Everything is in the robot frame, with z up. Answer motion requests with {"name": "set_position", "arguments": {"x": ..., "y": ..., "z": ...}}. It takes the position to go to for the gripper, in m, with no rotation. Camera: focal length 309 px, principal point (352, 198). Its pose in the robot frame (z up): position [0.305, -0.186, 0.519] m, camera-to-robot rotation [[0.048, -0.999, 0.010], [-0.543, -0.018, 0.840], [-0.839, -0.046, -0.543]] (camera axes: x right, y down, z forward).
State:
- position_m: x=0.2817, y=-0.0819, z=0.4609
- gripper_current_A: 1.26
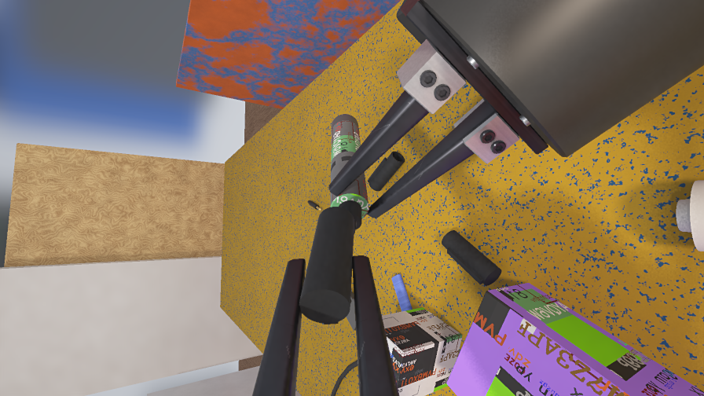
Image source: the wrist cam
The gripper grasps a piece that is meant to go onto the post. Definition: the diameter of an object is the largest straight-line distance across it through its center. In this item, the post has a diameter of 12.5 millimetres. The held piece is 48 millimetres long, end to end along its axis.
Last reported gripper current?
1.26 A

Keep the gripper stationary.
{"name": "set_position", "arguments": {"x": 0.2817, "y": -0.0819, "z": 0.4609}}
